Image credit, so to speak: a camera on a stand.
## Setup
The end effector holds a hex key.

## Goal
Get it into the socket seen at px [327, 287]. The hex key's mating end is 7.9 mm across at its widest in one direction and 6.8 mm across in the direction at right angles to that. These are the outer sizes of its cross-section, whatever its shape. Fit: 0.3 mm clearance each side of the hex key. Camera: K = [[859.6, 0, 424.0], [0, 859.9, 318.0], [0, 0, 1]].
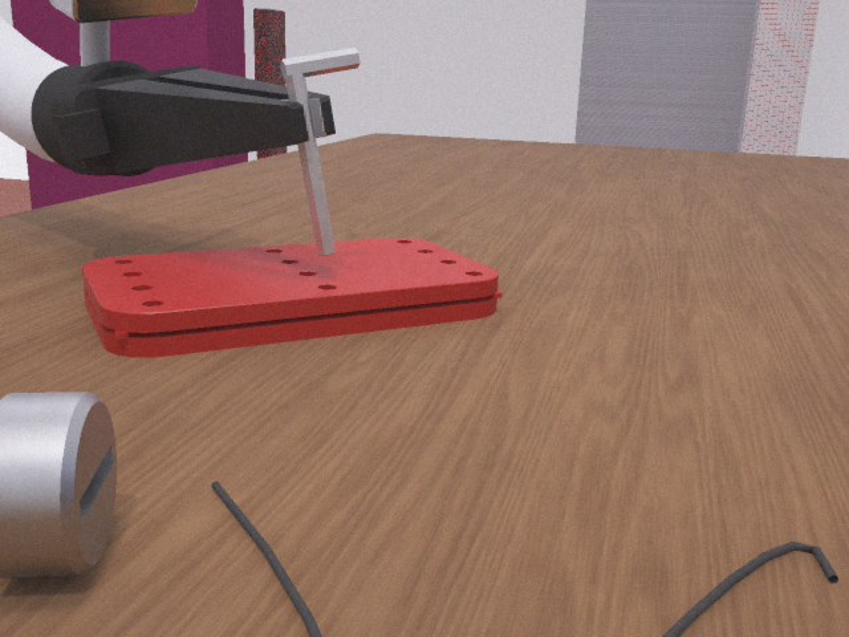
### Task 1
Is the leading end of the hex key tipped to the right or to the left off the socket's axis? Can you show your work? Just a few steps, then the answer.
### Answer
Leading end at (326, 253)
50 mm back along its center line: (305, 132)
If it were straight, that would be at (326, 130)
The difference has a component of 21.3 px to the left
At about 2.54 px/mm, that's 21.3 / 2.54 = 8.4 mm
Its back end leans asin(8.4 / 50) = 10° that way, so its leading end points to the right
Final answer: Right
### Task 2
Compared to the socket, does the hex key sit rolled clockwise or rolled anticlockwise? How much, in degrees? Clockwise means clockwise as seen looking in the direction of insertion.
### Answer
Hard to tell from this view: somewhere between 10° clockwise and 22° anticlockwise. I'd look again from closer, or from another side.
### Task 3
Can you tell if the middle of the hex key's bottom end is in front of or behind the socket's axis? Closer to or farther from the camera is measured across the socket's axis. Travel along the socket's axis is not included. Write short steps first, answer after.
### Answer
Leading end at (326, 253), socket at (327, 287)
Gap along the axis ≈ 11.6 mm
Pushed straight in, it lands at (326, 280)
Its miss has a component of 6.5 px away from the viewer
Scale that way ≈ 0.61 px/mm
Offset = 6.5 / 0.61 = 10.7 mm
Final answer: Behind
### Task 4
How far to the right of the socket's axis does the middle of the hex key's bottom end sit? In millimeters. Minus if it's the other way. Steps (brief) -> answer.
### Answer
Leading end at (326, 253), socket at (327, 287)
Gap along the axis ≈ 11.6 mm
Pushed straight in, it lands at (326, 280)
Its miss has a component of 0.4 px to the left
Scale that way ≈ 2.44 px/mm
Offset = 0.4 / 2.44 = 0.2 mm
Final answer: -0.2
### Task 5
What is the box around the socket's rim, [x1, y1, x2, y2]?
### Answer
[317, 284, 336, 289]
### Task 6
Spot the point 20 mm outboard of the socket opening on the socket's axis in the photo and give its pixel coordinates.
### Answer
(327, 238)
